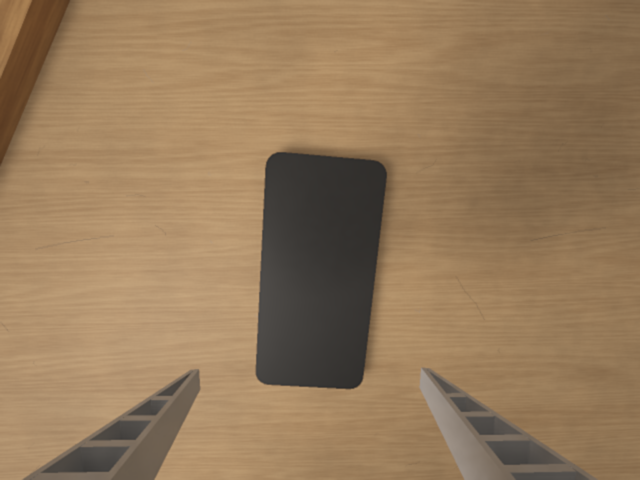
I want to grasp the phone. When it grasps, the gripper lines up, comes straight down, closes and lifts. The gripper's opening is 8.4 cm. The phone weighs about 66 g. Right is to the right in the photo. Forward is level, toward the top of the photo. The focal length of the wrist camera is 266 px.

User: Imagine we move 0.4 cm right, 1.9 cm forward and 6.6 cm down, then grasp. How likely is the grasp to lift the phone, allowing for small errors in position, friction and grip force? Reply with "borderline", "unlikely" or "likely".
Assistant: likely
